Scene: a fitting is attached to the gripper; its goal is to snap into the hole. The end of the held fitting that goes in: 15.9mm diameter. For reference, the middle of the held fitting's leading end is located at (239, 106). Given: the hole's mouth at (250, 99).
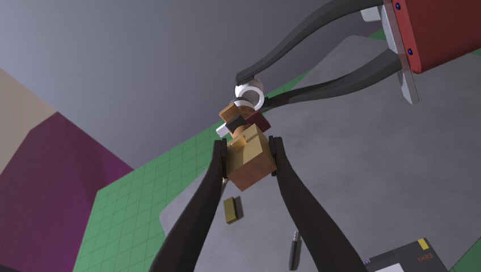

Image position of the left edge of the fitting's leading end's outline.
(230, 106)

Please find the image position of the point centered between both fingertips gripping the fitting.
(248, 148)

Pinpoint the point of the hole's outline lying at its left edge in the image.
(240, 99)

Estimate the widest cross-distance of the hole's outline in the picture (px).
20 px

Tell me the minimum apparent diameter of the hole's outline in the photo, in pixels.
18 px

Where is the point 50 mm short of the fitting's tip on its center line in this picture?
(245, 136)

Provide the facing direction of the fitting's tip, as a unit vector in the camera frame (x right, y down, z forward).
[-0.07, -0.44, 0.90]

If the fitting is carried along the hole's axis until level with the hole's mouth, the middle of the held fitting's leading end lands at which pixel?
(239, 92)

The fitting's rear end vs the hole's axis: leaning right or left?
Right

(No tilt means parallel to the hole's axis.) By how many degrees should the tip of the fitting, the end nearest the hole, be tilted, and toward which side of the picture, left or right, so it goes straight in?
4° to the right

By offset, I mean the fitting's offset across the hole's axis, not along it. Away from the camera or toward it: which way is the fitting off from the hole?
toward

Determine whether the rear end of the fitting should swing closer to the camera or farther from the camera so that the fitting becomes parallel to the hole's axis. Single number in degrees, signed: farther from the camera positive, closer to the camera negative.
2

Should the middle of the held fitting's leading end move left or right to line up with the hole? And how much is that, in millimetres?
Right, 8.6 mm

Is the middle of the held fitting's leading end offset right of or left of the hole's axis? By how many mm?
Left, 8.6 mm
